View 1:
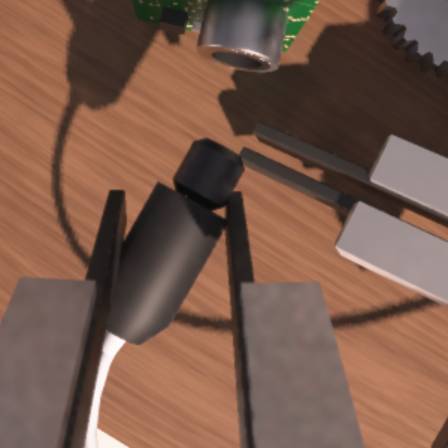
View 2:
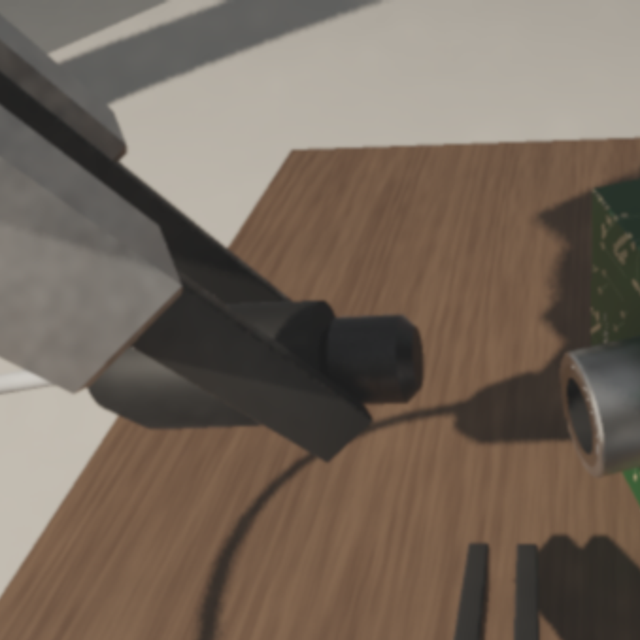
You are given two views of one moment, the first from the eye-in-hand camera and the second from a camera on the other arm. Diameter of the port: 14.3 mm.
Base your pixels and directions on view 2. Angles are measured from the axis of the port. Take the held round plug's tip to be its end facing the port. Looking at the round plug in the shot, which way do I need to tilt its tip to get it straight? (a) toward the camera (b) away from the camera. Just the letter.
b

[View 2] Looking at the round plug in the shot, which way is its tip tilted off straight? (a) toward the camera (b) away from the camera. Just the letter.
a

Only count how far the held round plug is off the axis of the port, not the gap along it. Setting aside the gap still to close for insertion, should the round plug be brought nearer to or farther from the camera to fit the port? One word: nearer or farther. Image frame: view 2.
farther

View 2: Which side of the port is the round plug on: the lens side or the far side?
the lens side

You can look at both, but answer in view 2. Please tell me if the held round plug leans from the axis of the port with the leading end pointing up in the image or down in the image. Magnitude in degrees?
Down, 11°

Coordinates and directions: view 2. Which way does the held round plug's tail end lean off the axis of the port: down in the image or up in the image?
Up

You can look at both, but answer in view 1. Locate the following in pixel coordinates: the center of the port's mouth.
[236, 59]

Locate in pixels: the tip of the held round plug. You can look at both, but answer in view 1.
[223, 147]

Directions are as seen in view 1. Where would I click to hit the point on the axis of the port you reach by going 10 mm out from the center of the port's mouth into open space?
[229, 95]

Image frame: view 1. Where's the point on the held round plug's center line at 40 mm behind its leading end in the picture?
[137, 298]

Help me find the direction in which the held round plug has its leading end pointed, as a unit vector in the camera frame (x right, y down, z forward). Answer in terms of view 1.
[0.49, -0.86, 0.11]

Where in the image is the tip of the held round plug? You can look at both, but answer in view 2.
[418, 358]

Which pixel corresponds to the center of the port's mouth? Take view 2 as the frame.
[579, 416]

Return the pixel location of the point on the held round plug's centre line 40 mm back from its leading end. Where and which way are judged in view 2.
[163, 369]

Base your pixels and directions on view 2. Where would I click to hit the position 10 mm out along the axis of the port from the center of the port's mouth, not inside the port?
[526, 429]

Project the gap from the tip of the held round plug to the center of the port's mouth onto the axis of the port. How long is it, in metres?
0.026 m

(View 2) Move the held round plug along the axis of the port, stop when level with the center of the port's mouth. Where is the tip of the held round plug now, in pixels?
[580, 320]

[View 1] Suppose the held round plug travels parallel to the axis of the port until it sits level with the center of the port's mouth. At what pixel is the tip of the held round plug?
[246, 40]

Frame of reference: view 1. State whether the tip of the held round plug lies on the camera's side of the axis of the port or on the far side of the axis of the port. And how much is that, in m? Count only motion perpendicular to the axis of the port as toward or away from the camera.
Camera's side, 0.021 m

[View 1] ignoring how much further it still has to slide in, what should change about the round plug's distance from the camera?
make it farther
